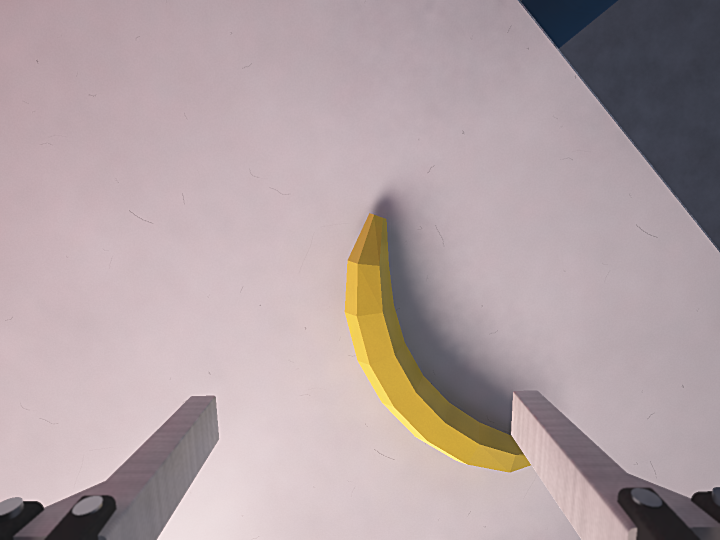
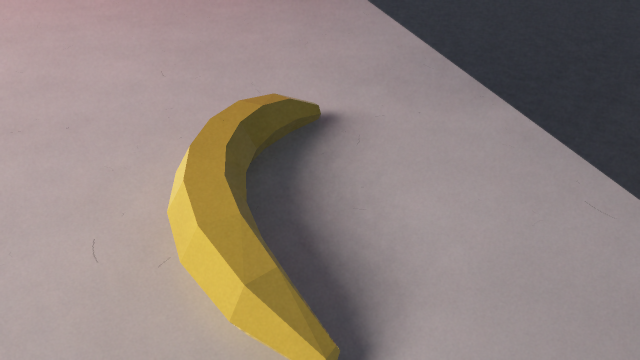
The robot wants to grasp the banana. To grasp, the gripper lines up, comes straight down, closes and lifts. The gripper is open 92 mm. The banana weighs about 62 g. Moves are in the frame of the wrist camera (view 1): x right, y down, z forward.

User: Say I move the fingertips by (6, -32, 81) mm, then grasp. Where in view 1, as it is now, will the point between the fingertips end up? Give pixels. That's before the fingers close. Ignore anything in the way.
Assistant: (373, 295)

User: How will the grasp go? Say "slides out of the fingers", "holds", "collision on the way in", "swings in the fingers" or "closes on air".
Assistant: holds
